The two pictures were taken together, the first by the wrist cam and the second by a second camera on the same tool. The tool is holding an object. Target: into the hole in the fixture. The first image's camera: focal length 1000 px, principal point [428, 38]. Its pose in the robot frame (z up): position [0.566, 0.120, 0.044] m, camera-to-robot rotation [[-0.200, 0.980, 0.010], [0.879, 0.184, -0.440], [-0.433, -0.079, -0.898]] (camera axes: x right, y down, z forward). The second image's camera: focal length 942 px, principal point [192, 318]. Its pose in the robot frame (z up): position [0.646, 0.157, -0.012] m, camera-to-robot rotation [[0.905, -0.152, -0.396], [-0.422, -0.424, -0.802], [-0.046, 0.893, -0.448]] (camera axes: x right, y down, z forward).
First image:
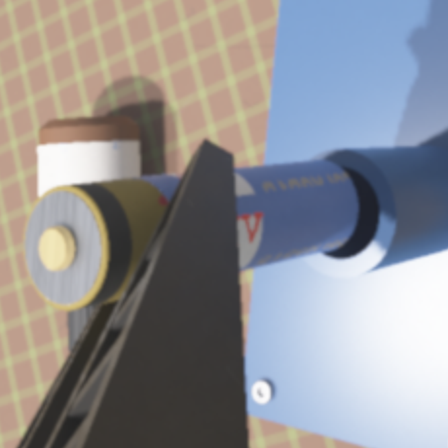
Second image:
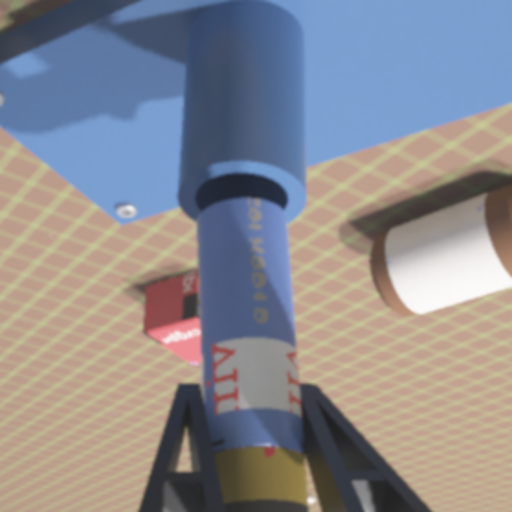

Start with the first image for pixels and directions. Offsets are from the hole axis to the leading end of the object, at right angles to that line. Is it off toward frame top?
Yes
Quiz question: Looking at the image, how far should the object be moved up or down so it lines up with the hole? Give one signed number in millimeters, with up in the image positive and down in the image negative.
-2 mm
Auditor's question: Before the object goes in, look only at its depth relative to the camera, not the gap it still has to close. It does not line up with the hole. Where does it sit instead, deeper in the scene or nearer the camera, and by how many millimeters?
Deeper in the scene, 2 mm
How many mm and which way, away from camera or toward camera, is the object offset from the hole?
2 mm away from the camera.
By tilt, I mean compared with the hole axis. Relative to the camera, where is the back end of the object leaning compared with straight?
Away from the camera
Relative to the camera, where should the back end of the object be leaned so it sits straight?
Toward the camera
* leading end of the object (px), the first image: [322, 205]
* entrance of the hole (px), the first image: [339, 212]
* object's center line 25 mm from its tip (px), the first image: [212, 223]
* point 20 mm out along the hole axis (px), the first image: [266, 223]
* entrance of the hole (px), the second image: [241, 199]
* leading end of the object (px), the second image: [241, 219]
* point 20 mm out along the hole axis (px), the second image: [238, 313]
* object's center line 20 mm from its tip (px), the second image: [247, 336]
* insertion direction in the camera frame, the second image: [0.05, -0.89, 0.45]
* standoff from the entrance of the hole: 2 mm
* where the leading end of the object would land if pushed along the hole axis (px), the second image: [241, 207]
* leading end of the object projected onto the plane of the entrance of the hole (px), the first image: [329, 204]
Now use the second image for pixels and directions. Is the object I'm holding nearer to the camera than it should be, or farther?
It's farther than it should be.
